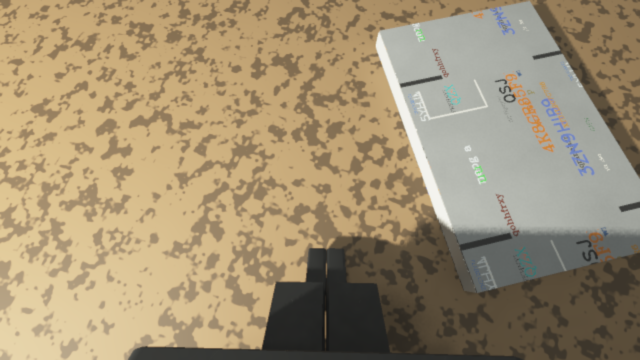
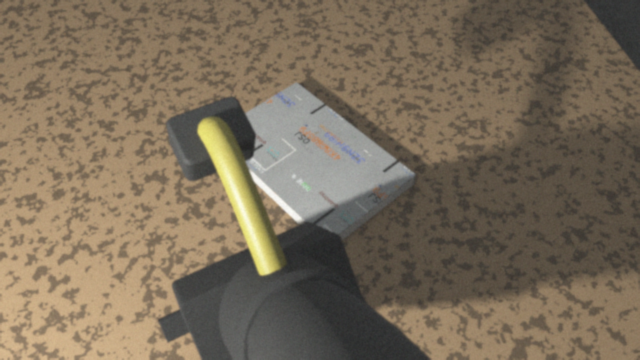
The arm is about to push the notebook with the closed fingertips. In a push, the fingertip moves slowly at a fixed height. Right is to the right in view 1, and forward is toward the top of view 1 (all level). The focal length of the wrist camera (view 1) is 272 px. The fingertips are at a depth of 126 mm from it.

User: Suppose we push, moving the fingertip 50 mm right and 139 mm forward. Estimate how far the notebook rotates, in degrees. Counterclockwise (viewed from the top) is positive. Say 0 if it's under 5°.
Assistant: -18

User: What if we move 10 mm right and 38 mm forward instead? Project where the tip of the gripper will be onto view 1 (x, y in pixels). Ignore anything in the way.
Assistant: [345, 178]
